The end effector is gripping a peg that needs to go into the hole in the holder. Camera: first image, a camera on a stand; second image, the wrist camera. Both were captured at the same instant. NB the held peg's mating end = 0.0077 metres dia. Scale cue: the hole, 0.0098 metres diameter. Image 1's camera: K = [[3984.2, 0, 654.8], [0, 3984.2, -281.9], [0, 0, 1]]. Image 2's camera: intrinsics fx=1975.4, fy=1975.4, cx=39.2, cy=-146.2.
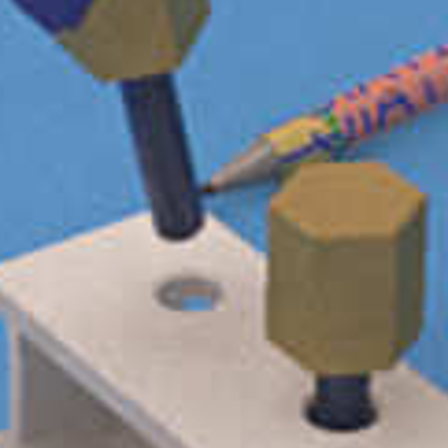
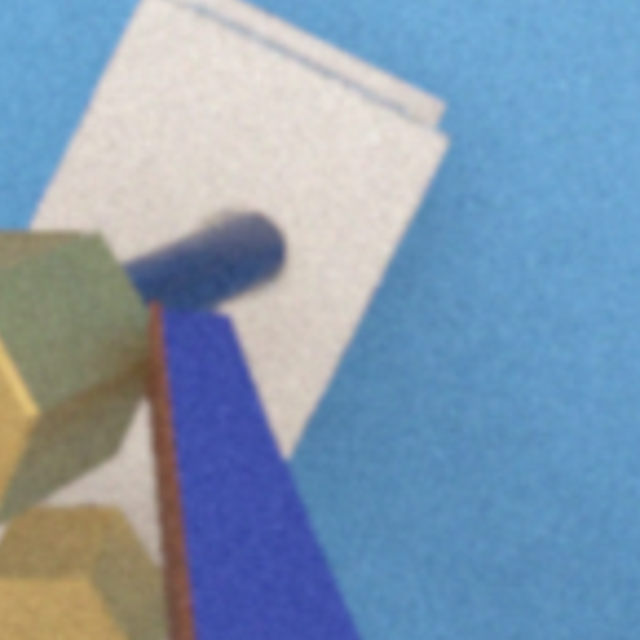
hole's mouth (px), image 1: (189, 290)
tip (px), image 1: (179, 221)
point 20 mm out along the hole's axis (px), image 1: (191, 169)
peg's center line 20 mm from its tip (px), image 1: (157, 129)
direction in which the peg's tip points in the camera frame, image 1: [0.07, 0.73, 0.68]
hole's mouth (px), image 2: (238, 258)
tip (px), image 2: (252, 248)
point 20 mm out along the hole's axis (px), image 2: (224, 299)
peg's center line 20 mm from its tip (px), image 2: (165, 288)
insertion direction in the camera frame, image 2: [0.17, 0.00, 0.99]
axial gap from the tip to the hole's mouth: 9.4 mm
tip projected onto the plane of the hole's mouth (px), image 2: (258, 231)
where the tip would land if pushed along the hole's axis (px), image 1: (178, 277)

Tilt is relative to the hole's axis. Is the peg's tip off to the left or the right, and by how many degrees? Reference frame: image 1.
The right, 9.1°

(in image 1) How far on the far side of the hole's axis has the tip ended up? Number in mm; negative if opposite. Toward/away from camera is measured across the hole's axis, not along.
3.3

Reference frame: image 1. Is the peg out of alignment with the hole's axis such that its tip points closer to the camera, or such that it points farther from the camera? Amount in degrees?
18.3° farther

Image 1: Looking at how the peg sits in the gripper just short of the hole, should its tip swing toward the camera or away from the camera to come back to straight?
Its tip should swing 18.3° toward the camera.
